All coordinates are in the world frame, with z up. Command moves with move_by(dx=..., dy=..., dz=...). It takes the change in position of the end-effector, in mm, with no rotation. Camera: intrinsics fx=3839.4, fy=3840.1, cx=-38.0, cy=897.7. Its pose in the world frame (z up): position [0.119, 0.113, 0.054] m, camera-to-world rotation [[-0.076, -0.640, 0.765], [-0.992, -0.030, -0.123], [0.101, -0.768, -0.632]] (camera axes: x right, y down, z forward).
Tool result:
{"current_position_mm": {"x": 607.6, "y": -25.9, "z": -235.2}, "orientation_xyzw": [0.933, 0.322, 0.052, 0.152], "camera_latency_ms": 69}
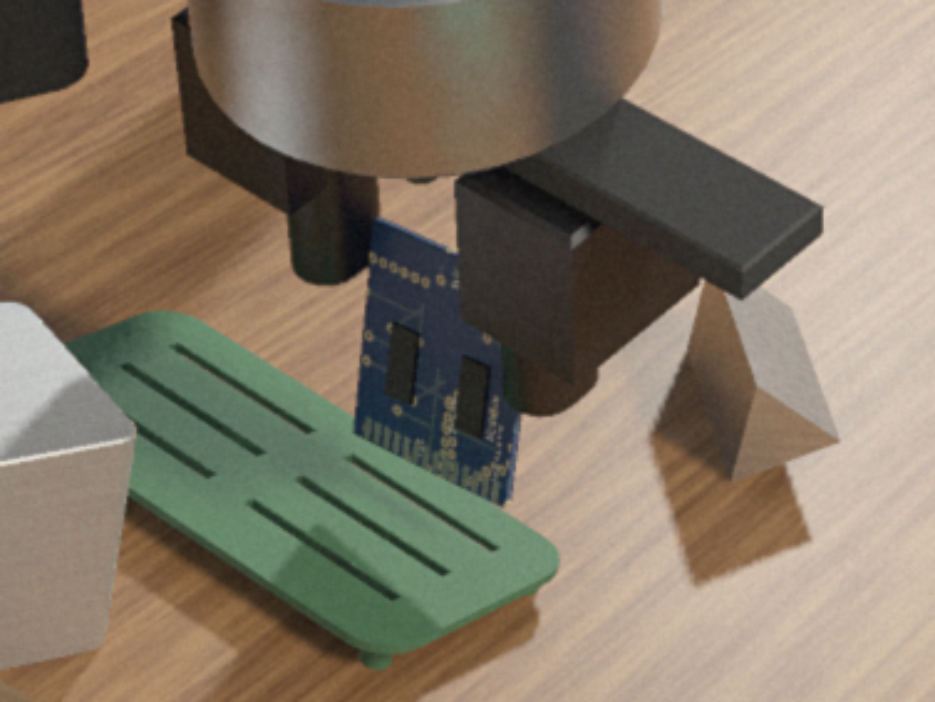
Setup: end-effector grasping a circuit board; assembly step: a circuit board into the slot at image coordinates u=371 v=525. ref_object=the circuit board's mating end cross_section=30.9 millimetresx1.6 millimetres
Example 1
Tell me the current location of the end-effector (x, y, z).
{"x": 607.6, "y": -25.9, "z": -235.2}

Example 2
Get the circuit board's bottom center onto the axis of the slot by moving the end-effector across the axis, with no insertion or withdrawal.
move_by(dx=-1.1, dy=7.7, dz=0.0)
